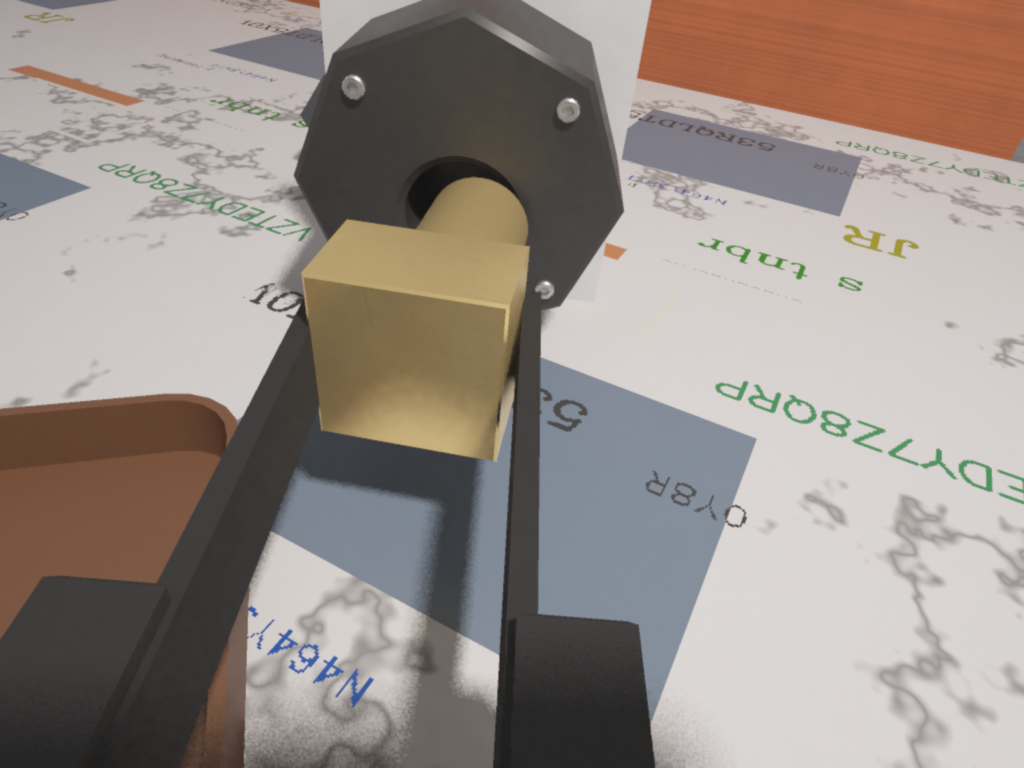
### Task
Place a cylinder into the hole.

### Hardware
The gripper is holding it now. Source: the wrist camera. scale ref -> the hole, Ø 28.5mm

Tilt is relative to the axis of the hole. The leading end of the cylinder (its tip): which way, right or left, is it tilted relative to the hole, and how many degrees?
Right, 5.7°

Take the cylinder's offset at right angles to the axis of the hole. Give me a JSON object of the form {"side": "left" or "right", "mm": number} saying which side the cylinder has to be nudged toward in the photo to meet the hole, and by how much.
{"side": "left", "mm": 5.1}

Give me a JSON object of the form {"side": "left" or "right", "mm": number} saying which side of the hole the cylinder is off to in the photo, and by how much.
{"side": "right", "mm": 5.1}

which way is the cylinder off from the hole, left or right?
right
